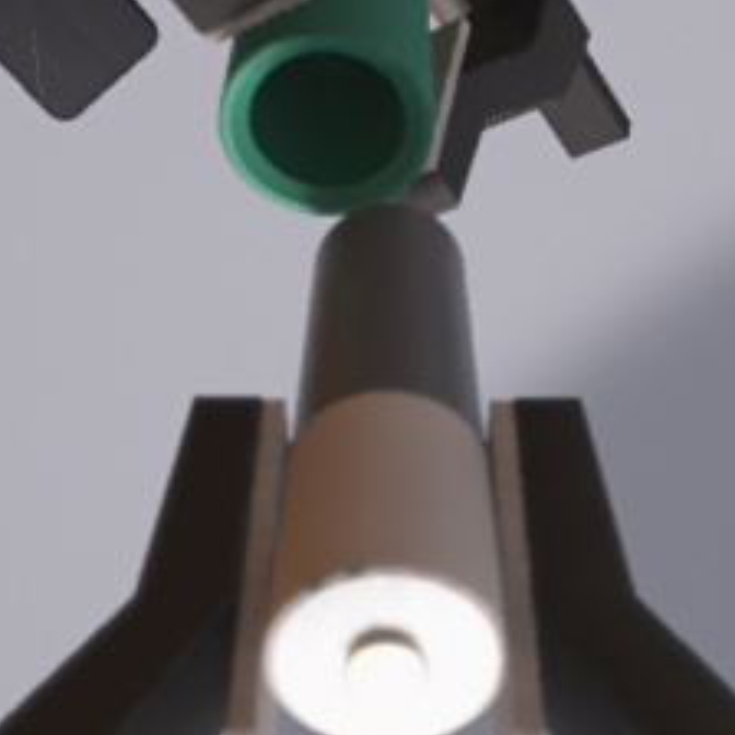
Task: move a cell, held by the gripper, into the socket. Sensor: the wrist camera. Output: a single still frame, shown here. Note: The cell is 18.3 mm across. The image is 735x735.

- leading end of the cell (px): (389, 271)
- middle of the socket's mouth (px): (326, 130)
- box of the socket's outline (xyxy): [246, 58, 406, 196]
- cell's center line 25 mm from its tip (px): (388, 379)
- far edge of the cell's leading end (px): (386, 336)
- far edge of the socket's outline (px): (325, 196)
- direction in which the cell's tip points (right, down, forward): [-0.03, -0.48, 0.88]
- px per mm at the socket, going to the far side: 7.3
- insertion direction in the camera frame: [-0.02, -0.65, 0.76]
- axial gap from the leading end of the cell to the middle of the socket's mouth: 8.2 mm
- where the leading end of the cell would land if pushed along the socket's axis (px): (389, 230)
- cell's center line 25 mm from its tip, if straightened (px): (389, 418)
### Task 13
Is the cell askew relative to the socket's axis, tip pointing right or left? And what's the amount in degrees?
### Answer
1° right
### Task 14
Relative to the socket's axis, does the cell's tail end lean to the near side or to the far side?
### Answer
near side
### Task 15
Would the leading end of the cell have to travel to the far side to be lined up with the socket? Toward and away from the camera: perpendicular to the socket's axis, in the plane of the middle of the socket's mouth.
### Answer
no
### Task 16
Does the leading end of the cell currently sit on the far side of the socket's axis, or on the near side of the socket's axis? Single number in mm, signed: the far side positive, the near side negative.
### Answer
14.3
